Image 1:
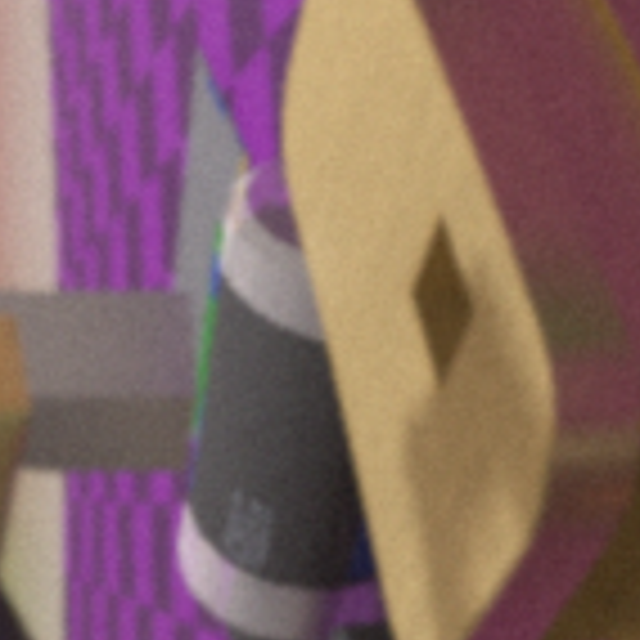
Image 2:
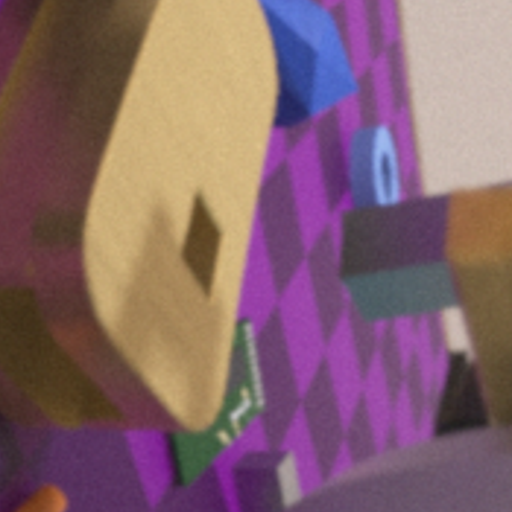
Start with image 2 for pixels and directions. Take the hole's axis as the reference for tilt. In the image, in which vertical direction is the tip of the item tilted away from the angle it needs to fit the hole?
Down
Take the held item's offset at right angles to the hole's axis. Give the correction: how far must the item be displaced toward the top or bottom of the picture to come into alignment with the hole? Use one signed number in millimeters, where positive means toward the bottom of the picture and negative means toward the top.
-4.2 mm
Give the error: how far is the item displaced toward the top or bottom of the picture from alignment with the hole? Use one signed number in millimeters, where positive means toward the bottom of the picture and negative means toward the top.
+4.2 mm
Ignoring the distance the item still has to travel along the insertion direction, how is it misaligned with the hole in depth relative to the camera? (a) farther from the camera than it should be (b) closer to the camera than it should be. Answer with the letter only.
b
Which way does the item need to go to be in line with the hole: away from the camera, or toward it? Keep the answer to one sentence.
It needs to go away from the camera.
